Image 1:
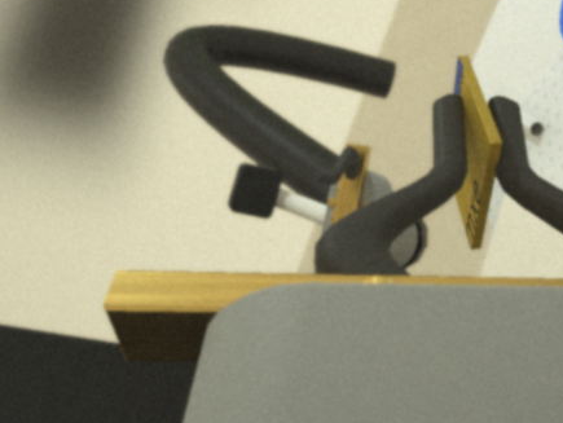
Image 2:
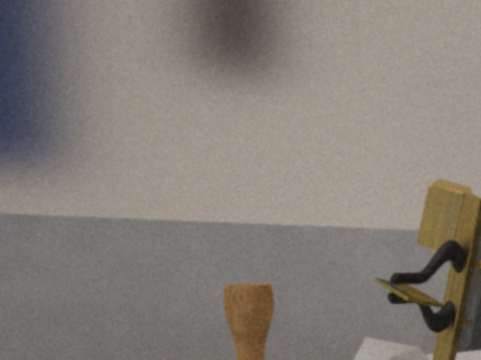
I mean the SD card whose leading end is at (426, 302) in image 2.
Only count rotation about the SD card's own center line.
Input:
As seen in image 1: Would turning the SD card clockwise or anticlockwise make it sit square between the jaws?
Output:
clockwise
